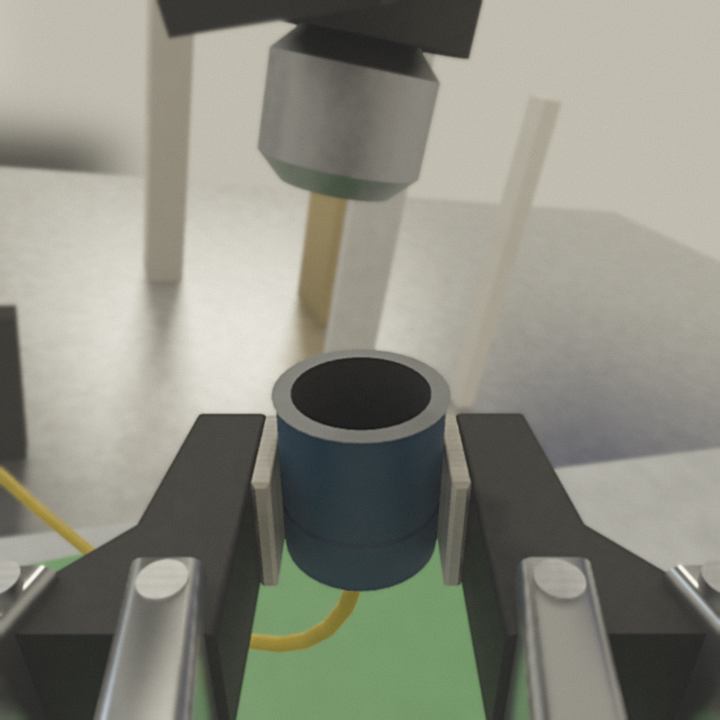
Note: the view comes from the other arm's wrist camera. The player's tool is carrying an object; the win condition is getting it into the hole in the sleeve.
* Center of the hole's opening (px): (361, 390)
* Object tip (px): (334, 186)
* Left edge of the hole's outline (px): (290, 391)
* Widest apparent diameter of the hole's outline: 141 px
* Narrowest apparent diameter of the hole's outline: 73 px
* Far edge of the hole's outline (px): (359, 357)
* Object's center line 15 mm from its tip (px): (362, 24)
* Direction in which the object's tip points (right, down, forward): [-0.19, 0.89, 0.41]
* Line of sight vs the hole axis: 58.9°
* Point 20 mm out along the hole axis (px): (361, 231)
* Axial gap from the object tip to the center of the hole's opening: 25.1 mm
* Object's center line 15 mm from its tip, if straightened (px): (331, 21)
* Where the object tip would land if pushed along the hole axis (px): (338, 396)

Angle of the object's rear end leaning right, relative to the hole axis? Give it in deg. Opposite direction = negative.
11.0

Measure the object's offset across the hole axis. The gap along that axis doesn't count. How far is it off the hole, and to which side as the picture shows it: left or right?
2.7 mm to the left

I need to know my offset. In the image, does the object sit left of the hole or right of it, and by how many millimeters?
Left of it, 2.7 mm

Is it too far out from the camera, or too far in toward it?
Too far in toward the camera, 1.3 mm.

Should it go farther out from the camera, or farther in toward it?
Farther out from the camera, 1.3 mm.

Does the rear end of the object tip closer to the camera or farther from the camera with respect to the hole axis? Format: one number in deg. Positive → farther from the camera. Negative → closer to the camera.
4.2

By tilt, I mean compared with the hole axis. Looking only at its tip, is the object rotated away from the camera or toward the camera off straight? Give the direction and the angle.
Toward the camera, 4.2°
